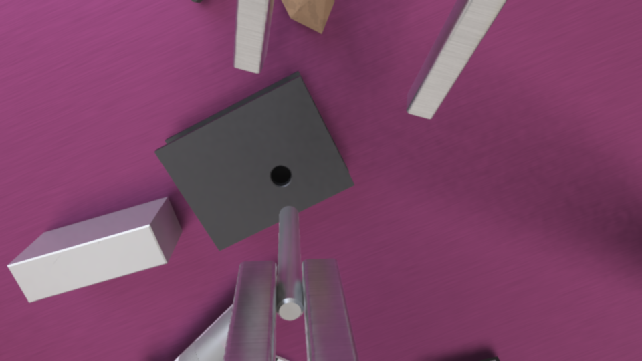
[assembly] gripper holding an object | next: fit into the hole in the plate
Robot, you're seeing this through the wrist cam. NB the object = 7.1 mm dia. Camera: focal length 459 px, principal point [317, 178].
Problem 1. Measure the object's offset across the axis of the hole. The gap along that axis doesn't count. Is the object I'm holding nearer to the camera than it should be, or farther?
It's farther than it should be.

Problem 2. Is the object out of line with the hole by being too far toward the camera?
No

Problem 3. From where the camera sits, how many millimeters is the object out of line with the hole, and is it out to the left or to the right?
3 mm, to the right

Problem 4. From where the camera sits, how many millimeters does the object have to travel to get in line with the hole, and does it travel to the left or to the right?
3 mm, to the left

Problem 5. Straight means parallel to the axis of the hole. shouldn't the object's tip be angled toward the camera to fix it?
no

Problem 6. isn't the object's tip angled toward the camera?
yes

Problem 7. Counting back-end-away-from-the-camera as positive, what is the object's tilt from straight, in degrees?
3.2 degrees
